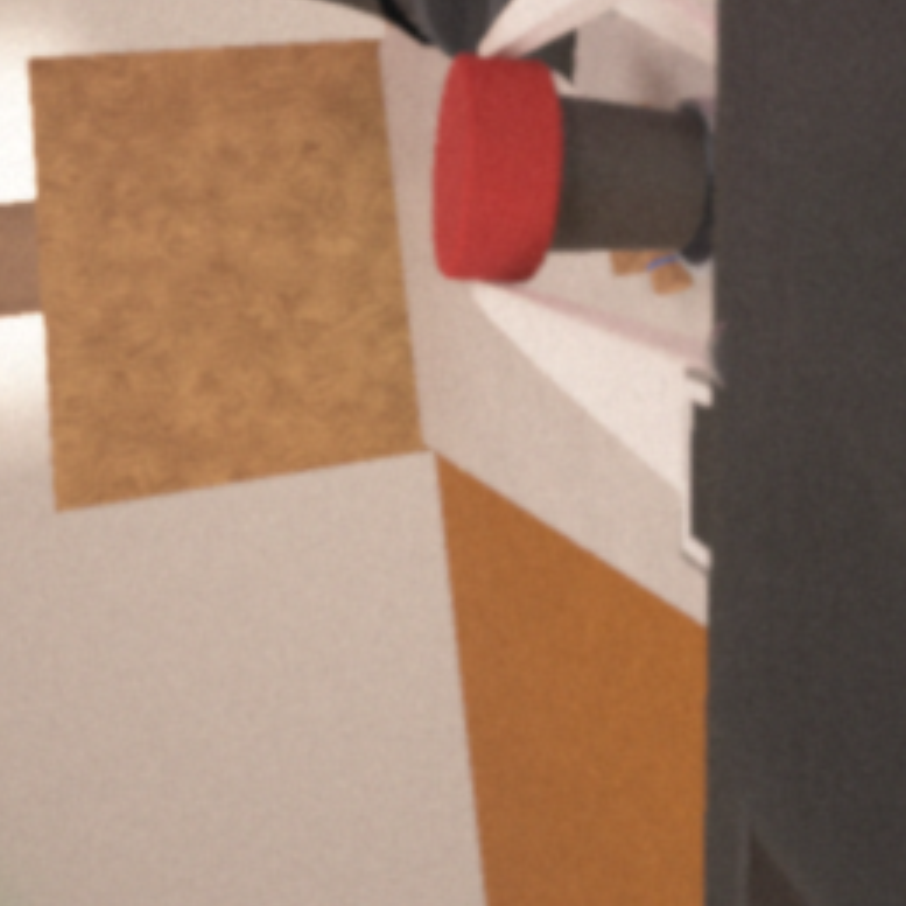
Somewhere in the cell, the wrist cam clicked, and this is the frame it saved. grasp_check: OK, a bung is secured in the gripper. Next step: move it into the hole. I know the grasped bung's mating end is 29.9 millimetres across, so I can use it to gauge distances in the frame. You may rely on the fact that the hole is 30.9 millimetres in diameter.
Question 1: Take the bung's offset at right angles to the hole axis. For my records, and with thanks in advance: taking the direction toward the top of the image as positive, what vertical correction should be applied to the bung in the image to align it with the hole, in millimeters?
-1.1 mm
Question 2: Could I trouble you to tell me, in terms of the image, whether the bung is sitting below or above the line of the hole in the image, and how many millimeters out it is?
Above, 1.1 mm
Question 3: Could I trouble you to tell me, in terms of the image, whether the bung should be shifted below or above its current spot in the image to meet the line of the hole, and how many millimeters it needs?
Below, 1.1 mm
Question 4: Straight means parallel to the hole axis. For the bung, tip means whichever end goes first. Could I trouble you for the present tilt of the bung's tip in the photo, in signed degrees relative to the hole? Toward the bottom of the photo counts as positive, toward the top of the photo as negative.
+6.1°
